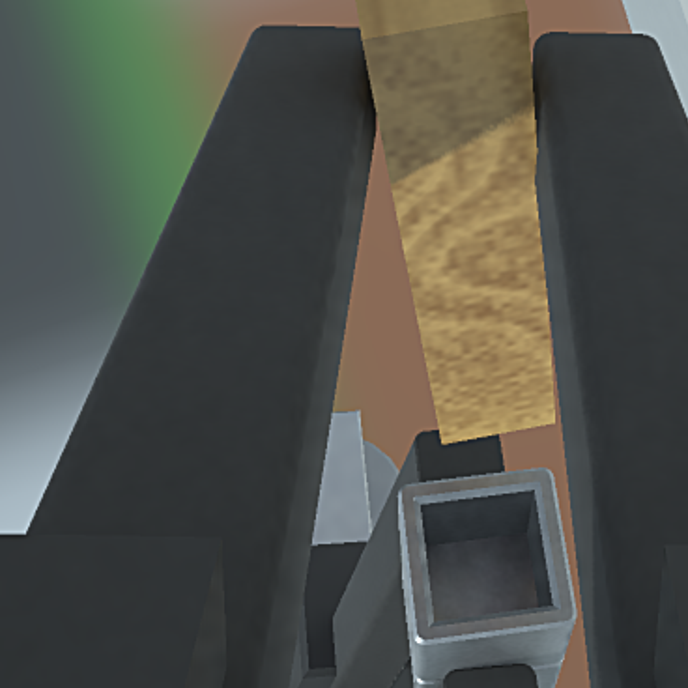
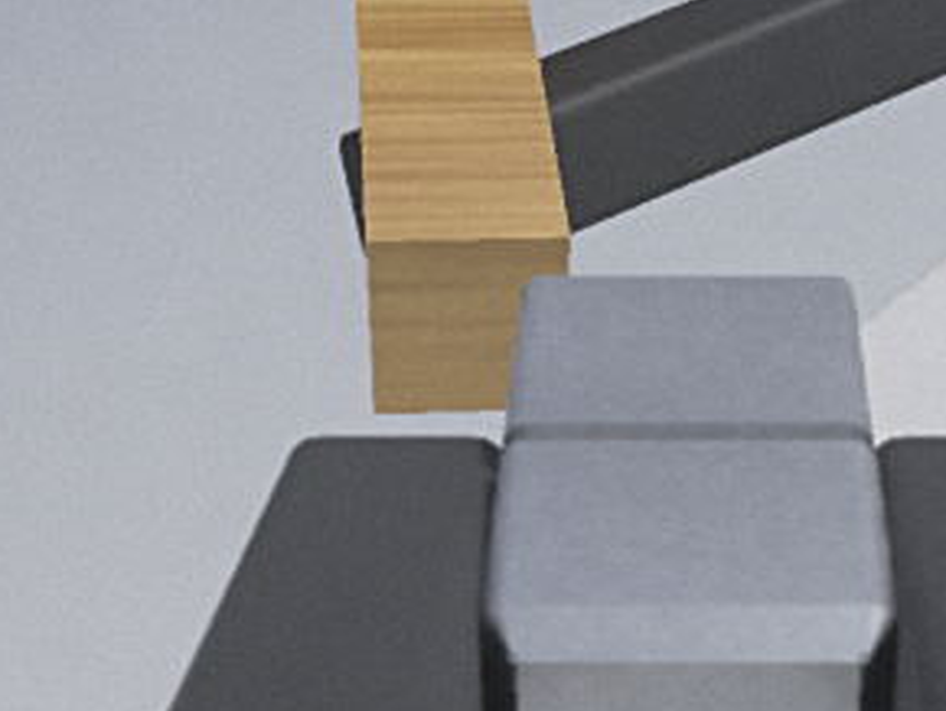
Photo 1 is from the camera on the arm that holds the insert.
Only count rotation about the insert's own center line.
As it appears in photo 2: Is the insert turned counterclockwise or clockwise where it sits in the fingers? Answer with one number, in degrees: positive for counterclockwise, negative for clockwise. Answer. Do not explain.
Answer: -10
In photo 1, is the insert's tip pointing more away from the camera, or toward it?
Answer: away
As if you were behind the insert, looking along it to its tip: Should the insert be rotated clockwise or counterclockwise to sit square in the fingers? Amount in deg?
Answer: 10 deg clockwise
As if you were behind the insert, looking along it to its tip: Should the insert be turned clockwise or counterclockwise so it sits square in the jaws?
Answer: clockwise
